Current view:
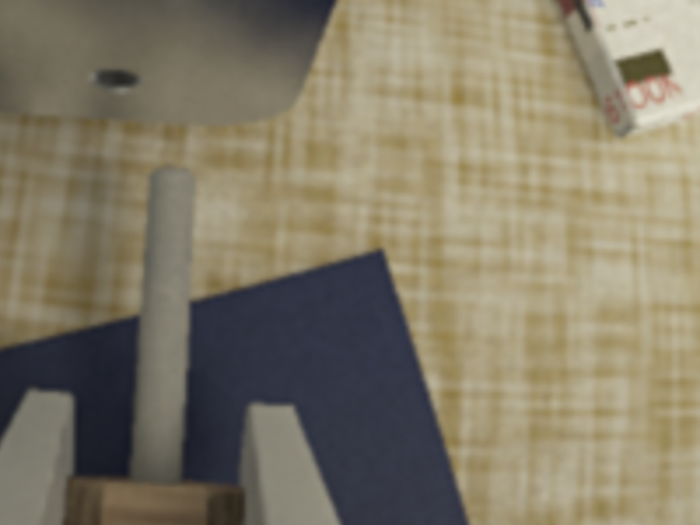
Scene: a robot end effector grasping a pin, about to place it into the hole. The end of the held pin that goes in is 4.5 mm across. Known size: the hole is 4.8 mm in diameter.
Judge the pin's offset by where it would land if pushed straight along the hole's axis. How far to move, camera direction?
1.9 mm toward the camera.
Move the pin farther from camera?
No
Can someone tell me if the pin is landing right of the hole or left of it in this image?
It's landing right of it.
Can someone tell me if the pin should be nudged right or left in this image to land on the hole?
It should be nudged left.
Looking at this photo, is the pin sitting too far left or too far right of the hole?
It's sitting too far right.
